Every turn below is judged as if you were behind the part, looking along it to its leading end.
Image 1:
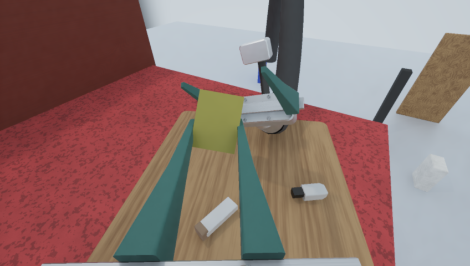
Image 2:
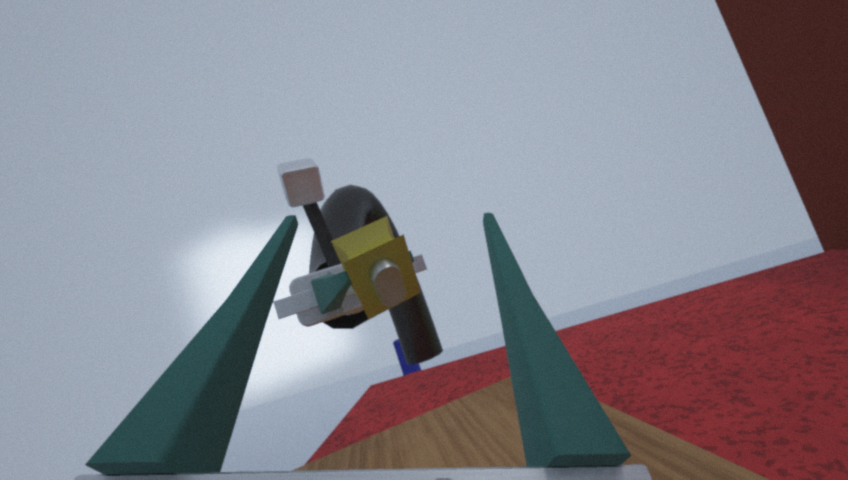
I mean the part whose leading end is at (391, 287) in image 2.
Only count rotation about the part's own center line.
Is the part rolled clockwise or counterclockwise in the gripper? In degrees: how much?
clockwise, 10.7 degrees

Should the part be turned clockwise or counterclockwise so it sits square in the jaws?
counterclockwise
